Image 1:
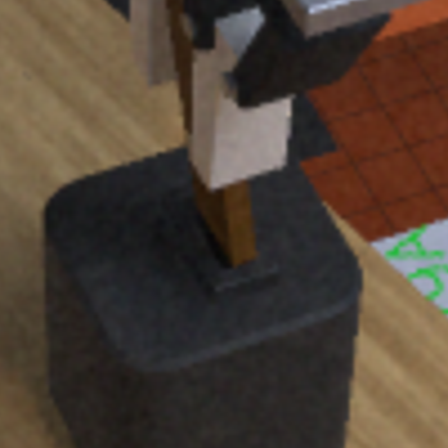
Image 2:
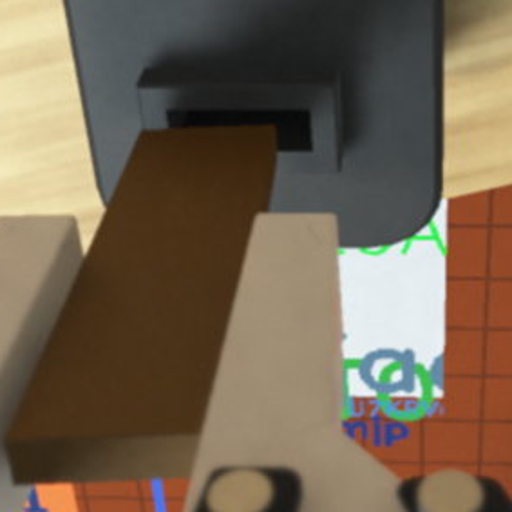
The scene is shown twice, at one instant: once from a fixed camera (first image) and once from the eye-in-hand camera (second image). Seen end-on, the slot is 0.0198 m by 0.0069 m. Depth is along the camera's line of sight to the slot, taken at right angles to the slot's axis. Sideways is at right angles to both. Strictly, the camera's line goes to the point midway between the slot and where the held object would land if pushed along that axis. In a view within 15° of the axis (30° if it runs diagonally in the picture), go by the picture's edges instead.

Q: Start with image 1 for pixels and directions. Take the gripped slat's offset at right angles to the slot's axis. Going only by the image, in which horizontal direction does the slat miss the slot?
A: Rightward
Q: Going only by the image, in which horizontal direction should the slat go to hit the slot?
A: Leftward
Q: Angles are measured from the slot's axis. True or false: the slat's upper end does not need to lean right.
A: false
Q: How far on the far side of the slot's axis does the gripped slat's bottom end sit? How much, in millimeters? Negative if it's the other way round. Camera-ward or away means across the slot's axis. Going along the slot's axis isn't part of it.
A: -3
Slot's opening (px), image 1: (218, 229)
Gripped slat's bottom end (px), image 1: (226, 231)
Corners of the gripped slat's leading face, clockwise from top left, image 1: (196, 205), (218, 196), (257, 257), (233, 267)
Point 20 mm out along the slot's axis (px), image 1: (221, 161)
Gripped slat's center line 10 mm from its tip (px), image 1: (221, 197)
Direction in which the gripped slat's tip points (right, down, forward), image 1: [0.09, 0.67, 0.74]
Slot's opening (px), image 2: (239, 130)
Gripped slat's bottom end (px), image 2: (209, 143)
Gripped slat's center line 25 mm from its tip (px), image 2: (182, 234)
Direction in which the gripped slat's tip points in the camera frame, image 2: [-0.04, -0.41, 0.91]
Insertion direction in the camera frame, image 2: [0.02, -0.50, 0.87]
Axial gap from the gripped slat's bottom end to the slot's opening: 3 mm
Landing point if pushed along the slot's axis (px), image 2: (214, 130)
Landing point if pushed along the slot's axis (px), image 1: (225, 242)
